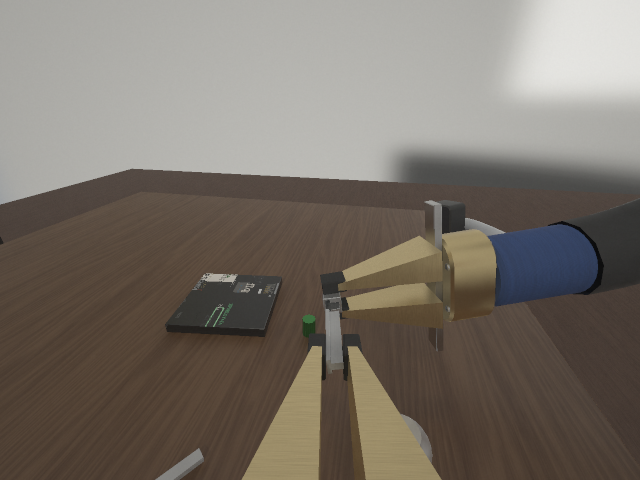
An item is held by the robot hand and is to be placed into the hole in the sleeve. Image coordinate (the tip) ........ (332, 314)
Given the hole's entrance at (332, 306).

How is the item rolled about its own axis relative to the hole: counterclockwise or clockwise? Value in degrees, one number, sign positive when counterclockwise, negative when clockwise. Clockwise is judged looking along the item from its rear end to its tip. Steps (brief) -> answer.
Across its tip, its midline runs from (326, 314) to (339, 313)
Matched to the hole, that would run from (326, 314) to (339, 313)
So it's rolled about 0°
=> 0
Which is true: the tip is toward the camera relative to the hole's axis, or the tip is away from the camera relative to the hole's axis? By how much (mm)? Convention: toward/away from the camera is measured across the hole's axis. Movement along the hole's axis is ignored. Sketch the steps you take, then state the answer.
Tip at (332, 314), hole at (332, 306)
Gap along the axis ≈ 10.5 mm
Pushed straight in, it lands at (332, 306)
Its miss has a component of 0.1 px toward the camera
Scale that way ≈ 1.22 px/mm
Offset = 0.1 / 1.22 = 0.1 mm
=> 0.1 mm toward
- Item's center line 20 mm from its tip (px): (333, 331)
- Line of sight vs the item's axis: 32 degrees
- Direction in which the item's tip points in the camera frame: [0.02, -0.31, 0.95]
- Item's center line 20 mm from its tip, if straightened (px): (333, 331)
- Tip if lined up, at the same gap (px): (332, 314)
